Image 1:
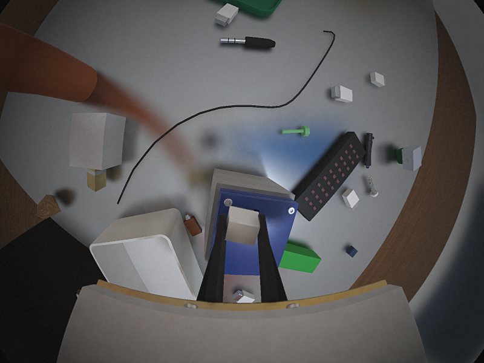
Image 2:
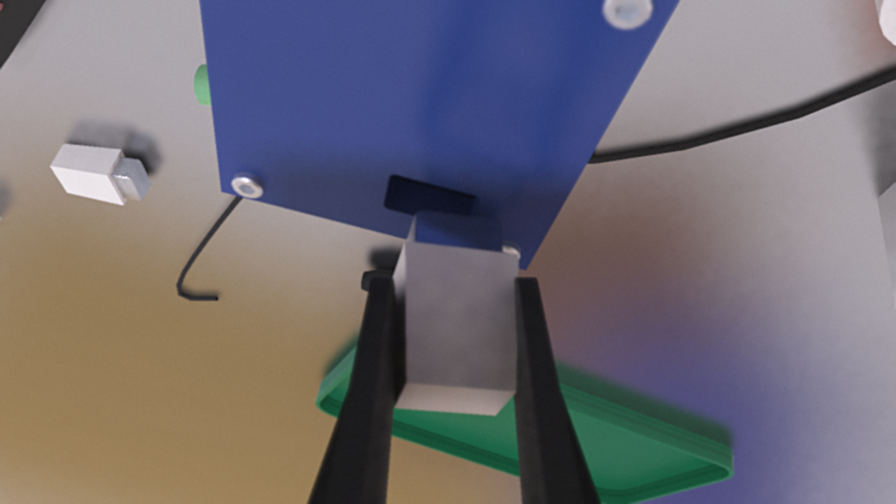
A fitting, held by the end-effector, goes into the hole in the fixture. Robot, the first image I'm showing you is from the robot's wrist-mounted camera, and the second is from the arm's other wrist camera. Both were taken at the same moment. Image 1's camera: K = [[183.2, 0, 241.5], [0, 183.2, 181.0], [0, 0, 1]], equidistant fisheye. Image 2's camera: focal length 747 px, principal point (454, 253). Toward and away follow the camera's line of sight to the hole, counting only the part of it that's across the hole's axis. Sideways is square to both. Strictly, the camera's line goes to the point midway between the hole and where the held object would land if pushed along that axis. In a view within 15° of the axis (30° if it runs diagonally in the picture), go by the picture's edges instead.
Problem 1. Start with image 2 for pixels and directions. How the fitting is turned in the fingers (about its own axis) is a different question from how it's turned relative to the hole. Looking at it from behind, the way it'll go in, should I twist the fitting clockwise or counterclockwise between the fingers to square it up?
counterclockwise
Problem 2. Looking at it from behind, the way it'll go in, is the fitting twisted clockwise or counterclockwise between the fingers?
clockwise
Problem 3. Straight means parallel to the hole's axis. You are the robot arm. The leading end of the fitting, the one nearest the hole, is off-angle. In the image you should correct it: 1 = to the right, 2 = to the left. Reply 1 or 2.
1
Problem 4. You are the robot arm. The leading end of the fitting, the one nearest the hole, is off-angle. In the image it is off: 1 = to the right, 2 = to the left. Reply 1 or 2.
2
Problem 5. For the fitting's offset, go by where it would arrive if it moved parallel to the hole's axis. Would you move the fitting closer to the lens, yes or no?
Yes
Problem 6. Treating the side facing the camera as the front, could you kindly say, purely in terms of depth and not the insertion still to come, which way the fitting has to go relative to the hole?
Toward the front
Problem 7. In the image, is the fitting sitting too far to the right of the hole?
Yes
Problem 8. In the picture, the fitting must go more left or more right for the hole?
More left
